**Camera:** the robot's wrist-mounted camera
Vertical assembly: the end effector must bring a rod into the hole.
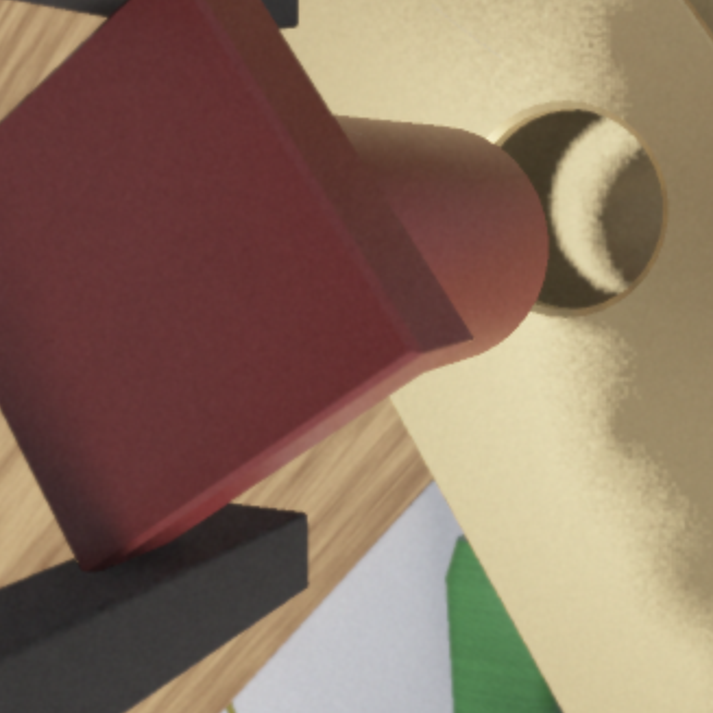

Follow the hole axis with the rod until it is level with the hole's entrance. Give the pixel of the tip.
[562, 234]
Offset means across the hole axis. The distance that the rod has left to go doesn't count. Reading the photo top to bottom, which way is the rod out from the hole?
Toward the bottom
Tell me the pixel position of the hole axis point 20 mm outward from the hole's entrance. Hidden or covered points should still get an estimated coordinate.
[492, 211]
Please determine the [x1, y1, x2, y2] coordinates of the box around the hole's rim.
[468, 108, 660, 309]
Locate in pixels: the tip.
[432, 244]
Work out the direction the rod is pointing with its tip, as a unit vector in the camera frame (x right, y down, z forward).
[0.51, -0.03, 0.86]
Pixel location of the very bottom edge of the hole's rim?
[565, 310]
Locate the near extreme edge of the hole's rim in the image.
[660, 203]
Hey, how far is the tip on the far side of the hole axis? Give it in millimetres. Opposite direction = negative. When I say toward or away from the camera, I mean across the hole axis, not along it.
0
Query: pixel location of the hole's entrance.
[559, 209]
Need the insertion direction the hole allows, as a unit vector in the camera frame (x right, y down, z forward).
[0.58, -0.02, 0.81]
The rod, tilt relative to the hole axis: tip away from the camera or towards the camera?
away
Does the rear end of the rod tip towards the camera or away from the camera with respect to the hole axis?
towards
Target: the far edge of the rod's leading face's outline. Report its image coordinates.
[327, 249]
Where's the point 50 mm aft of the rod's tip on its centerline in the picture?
[158, 273]
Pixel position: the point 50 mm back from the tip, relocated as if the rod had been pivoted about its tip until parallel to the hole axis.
[110, 268]
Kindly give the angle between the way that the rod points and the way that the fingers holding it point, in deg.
0°
